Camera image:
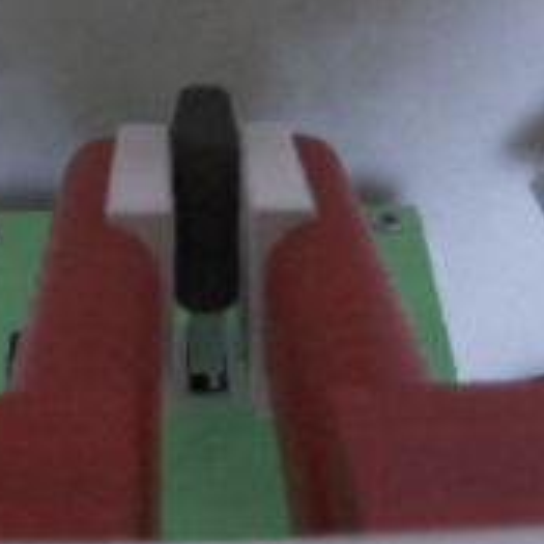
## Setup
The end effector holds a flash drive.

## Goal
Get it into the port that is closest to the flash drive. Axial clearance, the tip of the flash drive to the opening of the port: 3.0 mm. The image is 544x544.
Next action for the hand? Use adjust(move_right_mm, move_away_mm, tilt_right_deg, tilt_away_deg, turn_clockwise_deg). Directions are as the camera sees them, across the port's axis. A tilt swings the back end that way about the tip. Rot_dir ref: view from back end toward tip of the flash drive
adjust(0.1, -0.1, 0, 0, 0)
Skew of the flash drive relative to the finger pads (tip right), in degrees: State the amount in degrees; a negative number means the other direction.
0
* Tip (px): [205, 341]
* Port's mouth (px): [206, 357]
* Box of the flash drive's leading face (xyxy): [187, 309, 224, 374]
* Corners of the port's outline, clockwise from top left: [186, 325], [224, 324], [228, 392], [188, 393]
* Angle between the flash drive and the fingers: 70°
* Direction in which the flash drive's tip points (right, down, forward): [-0.02, 0.74, 0.67]
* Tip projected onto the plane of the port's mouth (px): [205, 357]
